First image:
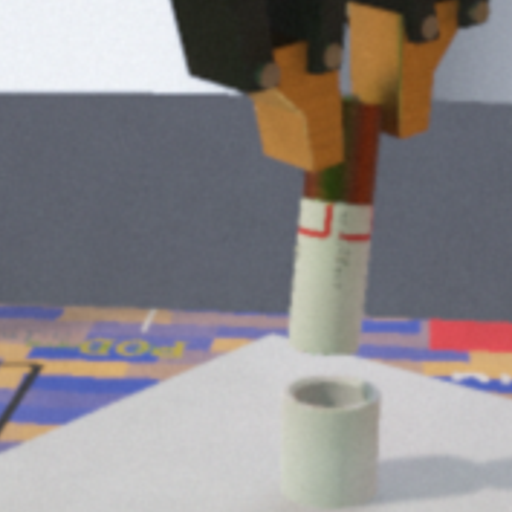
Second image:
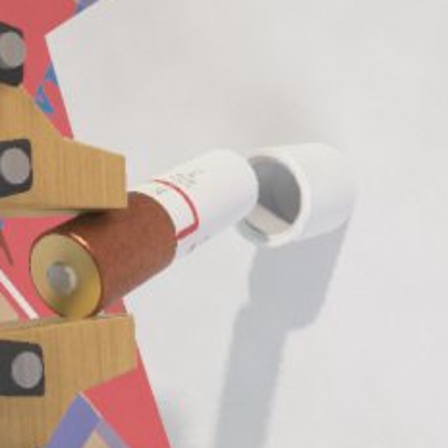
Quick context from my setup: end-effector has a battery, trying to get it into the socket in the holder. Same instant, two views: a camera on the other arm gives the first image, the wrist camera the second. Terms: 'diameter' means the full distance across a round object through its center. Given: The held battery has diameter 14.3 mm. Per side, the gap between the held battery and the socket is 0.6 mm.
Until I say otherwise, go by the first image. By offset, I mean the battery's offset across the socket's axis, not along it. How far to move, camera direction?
4 mm away from the camera.
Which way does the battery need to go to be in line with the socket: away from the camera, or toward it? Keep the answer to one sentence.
It needs to go away from the camera.
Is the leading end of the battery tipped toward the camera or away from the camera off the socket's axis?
Toward
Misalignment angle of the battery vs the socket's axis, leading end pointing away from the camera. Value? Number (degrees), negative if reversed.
-10
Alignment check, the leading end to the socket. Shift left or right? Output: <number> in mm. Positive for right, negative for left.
2
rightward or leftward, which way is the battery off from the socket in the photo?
leftward
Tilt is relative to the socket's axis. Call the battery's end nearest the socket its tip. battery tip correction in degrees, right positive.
4
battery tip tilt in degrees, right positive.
-4
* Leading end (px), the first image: (323, 349)
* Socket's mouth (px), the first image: (330, 391)
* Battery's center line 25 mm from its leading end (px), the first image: (335, 225)
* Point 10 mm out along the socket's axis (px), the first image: (332, 345)
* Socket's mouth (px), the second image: (264, 198)
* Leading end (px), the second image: (225, 184)
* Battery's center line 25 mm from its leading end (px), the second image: (156, 224)
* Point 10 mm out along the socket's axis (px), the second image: (237, 204)
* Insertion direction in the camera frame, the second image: [0.57, -0.18, 0.80]
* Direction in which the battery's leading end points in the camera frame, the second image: [0.47, -0.35, 0.81]
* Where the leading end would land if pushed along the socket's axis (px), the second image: (255, 179)
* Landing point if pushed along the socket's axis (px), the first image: (322, 398)
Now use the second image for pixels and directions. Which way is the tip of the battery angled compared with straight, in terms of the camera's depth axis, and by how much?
Away from the camera, 4°
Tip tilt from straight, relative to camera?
4° away from the camera.
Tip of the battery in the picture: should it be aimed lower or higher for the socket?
lower
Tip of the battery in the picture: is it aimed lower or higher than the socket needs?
higher
